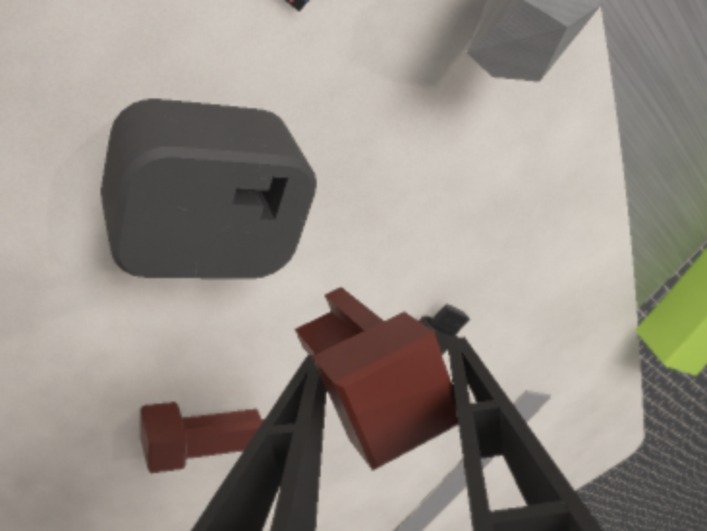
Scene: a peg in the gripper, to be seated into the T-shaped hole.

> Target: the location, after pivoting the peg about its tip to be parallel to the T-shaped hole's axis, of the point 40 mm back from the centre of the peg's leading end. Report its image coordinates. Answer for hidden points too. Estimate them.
(401, 476)

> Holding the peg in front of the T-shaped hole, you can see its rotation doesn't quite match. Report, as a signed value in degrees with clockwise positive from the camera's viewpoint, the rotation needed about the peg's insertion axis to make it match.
+30 degrees

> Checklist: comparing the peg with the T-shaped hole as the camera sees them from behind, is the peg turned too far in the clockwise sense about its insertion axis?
No

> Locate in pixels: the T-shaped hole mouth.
(258, 197)

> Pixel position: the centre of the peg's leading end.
(324, 324)

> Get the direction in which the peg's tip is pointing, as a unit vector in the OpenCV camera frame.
[-0.36, -0.21, 0.91]

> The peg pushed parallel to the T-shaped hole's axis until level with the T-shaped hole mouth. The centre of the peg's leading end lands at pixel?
(265, 205)

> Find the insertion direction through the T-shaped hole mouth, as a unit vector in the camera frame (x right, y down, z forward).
[-0.39, -0.62, 0.68]

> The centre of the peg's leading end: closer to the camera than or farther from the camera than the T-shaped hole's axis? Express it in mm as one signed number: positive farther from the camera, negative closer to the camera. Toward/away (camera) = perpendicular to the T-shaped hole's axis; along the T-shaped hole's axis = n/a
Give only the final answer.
3.2

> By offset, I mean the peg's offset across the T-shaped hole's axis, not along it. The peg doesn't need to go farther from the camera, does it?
No, it doesn't.

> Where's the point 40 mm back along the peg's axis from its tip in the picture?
(394, 395)

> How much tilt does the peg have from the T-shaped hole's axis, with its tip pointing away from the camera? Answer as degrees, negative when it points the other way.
26

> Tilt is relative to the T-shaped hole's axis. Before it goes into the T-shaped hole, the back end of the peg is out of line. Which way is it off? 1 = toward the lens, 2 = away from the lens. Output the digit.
1

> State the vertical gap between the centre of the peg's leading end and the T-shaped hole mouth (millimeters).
43.9 mm
